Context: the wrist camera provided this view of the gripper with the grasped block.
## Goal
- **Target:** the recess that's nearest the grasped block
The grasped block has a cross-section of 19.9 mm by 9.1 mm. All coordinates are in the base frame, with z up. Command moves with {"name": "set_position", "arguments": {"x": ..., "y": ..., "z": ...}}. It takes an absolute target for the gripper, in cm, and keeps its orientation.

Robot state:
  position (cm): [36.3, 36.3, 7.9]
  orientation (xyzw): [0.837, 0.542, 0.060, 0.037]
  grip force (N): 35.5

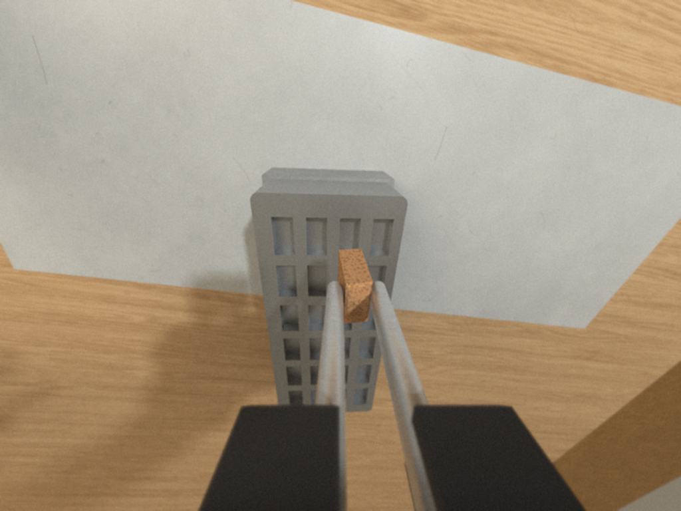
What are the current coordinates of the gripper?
[36.3, 36.3, 7.9]
